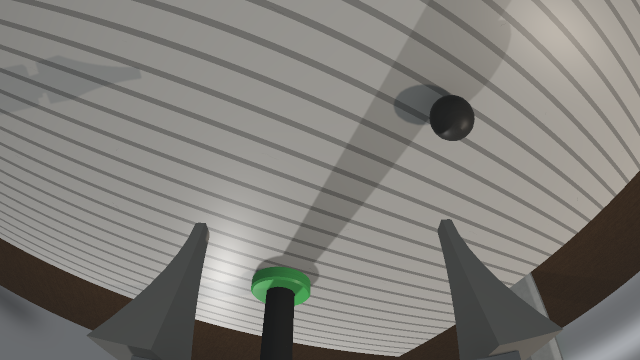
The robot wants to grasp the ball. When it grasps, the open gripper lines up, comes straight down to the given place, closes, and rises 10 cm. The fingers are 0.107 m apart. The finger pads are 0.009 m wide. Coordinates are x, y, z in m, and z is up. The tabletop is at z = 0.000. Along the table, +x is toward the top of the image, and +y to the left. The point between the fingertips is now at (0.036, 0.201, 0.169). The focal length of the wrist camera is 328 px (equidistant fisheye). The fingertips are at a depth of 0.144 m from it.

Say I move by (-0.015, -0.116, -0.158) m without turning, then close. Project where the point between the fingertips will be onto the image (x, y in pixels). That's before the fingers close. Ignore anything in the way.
(449, 102)

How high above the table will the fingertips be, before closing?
0.010 m

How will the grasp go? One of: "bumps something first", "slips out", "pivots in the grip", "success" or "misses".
success

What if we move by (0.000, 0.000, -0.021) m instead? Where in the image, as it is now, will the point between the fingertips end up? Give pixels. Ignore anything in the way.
(323, 195)

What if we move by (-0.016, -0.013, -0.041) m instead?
(345, 193)

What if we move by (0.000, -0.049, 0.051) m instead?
(457, 327)

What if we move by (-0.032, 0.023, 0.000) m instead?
(278, 268)

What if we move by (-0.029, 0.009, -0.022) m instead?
(306, 232)

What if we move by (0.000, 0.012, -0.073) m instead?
(302, 137)

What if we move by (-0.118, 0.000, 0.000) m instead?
(322, 332)

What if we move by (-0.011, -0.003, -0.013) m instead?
(328, 222)
